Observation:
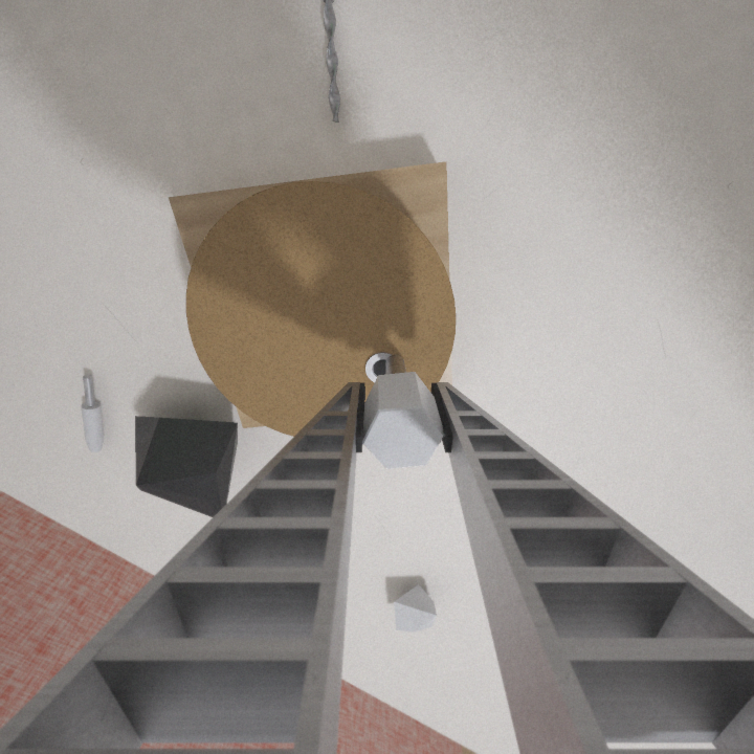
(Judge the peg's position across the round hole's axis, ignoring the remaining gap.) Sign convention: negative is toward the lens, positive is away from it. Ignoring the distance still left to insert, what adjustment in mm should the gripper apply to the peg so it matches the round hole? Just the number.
2.5

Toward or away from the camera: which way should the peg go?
Away from the camera

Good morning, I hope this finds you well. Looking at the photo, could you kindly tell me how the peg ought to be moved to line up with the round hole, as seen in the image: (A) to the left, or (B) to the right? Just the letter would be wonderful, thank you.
A

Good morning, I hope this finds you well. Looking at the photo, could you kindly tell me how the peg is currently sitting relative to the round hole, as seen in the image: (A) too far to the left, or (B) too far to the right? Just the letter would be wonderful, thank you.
B
